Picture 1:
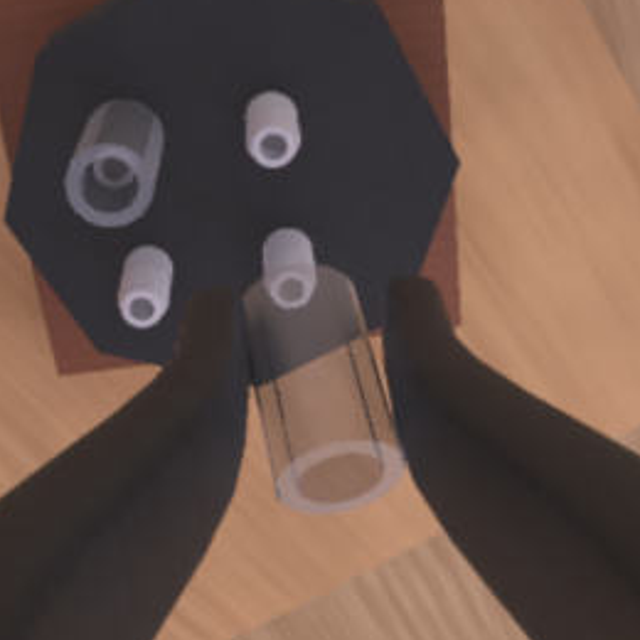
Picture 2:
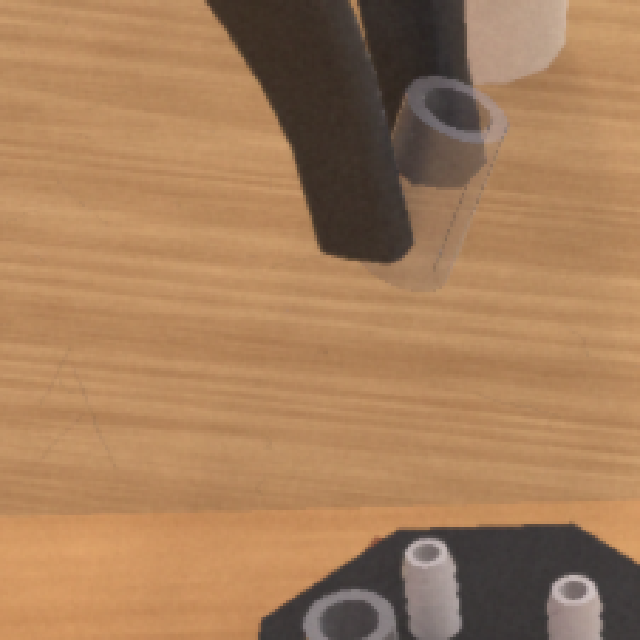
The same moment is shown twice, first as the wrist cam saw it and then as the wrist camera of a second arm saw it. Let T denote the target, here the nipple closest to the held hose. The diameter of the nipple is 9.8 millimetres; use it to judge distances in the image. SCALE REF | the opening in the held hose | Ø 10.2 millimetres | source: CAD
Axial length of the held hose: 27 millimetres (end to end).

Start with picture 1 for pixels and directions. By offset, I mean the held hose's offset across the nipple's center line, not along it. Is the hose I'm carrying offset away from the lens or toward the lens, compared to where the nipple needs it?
It's offset away from the lens.
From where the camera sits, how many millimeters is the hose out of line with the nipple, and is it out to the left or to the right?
1 mm, to the right
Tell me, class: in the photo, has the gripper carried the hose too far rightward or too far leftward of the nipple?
It has carried it too far rightward.
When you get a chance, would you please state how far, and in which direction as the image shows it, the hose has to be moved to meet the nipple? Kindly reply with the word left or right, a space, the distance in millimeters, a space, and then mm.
left 1 mm
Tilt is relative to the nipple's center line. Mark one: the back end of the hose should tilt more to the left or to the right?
left
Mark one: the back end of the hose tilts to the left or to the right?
right
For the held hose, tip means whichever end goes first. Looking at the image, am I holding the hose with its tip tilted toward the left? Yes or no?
Yes
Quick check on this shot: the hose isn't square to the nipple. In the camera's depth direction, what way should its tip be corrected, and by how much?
Away from the camera, 22°
